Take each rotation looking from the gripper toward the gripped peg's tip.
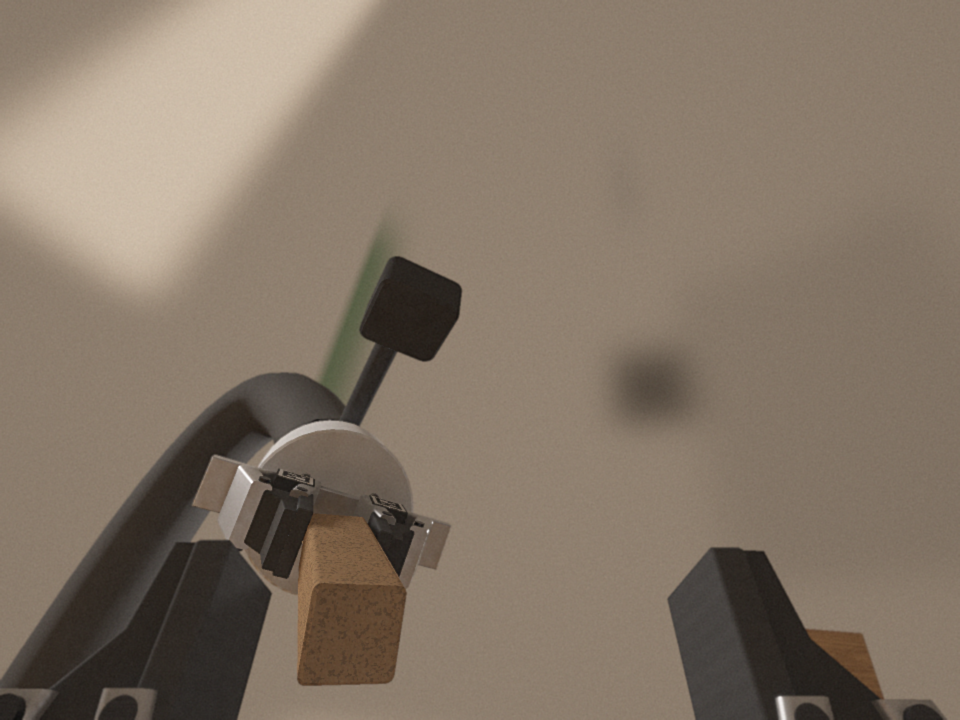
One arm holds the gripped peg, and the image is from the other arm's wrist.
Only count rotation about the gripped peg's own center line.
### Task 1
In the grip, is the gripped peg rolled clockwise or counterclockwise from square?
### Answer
clockwise
